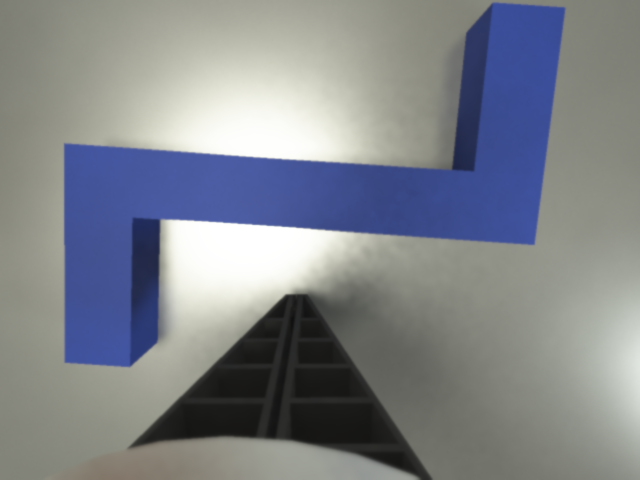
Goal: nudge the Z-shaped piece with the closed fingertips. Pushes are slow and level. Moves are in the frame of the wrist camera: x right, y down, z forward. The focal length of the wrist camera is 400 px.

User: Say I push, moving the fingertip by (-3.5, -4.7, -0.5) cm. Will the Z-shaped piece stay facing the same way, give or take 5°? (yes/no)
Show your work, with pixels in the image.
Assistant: The push goes from (296, 306) to (199, 178).
In the image, it goes mostly up.
The center of mass is at (303, 194).
The push's line passes left of the center of mass.
Pushing up, left of the center of mass, turns it clockwise.
Answer: no
